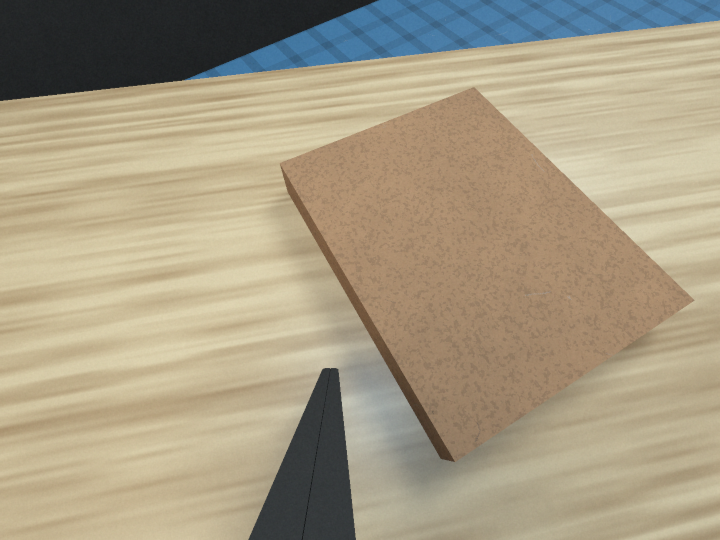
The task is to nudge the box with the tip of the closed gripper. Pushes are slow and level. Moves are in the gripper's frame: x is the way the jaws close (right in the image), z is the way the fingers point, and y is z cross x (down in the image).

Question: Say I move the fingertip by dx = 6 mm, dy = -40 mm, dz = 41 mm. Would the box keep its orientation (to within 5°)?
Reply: No

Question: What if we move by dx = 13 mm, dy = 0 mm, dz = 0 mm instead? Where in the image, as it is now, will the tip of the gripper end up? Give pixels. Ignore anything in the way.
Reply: [364, 372]

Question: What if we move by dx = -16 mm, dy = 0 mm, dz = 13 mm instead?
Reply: [294, 352]
